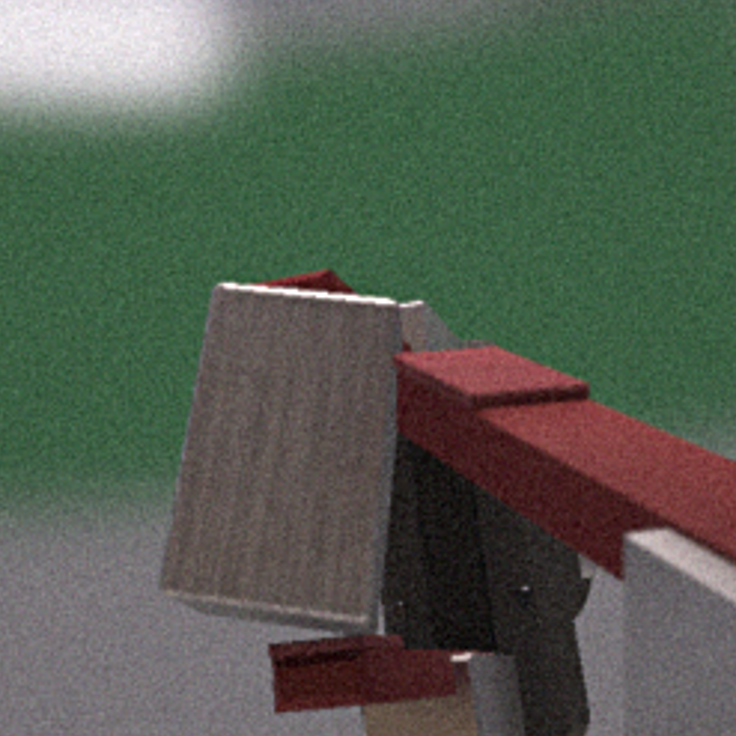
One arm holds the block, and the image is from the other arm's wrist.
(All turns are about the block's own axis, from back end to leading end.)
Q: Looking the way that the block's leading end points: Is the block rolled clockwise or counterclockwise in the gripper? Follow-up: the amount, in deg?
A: counterclockwise, 12.3°

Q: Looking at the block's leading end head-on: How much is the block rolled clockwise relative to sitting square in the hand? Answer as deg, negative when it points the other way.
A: 12.3

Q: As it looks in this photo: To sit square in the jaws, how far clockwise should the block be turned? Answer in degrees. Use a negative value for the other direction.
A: -12.3
